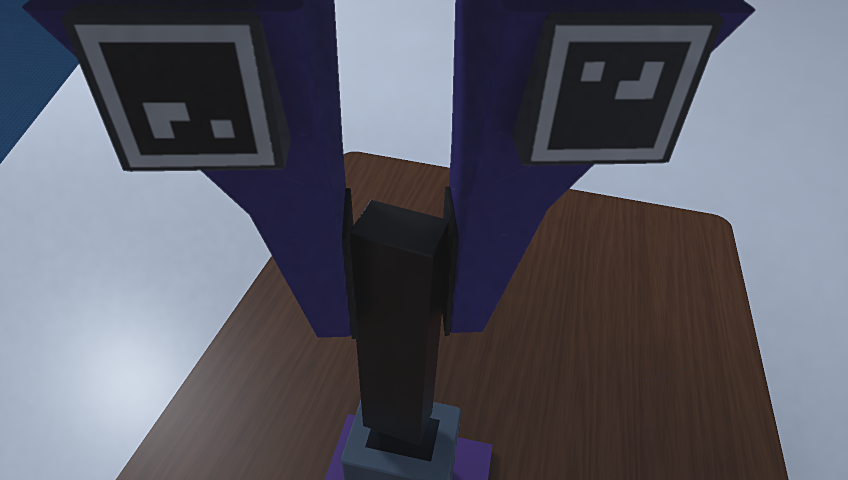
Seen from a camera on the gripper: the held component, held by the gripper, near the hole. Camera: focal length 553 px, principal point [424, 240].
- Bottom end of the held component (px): [398, 419]
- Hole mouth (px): [403, 433]
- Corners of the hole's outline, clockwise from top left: [377, 406], [440, 419], [431, 461], [364, 447]
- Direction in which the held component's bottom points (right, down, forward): [-0.04, 0.72, 0.70]
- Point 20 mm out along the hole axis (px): [403, 389]
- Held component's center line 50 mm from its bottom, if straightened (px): [396, 281]
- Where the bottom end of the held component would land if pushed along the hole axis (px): [398, 428]
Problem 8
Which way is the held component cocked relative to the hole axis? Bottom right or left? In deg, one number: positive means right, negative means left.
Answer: -1
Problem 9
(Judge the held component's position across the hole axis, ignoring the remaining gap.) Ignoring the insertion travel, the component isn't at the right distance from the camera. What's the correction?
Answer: Bring it closer to the camera.
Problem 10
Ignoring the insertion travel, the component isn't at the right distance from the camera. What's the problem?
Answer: It's too far from the camera.
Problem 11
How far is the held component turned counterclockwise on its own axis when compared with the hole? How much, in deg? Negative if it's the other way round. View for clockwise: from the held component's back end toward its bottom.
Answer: -7
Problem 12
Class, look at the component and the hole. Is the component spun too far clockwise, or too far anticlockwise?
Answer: clockwise
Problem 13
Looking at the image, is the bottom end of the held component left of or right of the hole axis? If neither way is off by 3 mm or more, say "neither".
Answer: neither
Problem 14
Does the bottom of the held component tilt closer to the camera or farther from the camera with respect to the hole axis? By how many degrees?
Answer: Farther, 2°
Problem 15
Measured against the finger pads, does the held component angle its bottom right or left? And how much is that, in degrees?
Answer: Left, 1°
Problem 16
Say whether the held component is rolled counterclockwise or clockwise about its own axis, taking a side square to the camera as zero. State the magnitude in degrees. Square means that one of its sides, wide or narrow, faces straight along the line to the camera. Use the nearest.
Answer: Clockwise, 20°
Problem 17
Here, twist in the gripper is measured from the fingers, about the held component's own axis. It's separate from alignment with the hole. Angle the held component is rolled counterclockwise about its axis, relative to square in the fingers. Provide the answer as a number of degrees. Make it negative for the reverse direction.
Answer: -23
